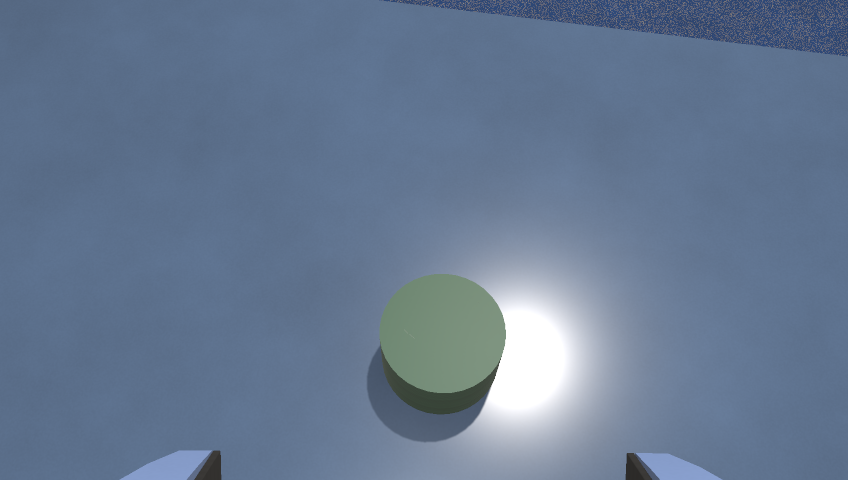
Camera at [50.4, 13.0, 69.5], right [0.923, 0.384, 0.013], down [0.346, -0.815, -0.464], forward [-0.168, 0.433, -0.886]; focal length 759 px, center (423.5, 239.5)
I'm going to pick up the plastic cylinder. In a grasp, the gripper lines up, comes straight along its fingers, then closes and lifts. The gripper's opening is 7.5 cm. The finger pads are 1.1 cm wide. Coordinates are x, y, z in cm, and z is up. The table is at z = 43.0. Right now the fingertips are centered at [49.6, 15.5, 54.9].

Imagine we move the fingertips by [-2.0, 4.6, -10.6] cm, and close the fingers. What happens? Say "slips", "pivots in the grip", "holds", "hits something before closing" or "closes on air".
slips

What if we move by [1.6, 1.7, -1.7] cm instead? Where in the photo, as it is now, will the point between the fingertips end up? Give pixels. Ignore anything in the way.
[522, 449]

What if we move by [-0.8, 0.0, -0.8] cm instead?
[386, 471]

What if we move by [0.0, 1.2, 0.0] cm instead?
[448, 419]

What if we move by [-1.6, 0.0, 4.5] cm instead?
[317, 372]

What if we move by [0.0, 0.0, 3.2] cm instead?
[426, 441]
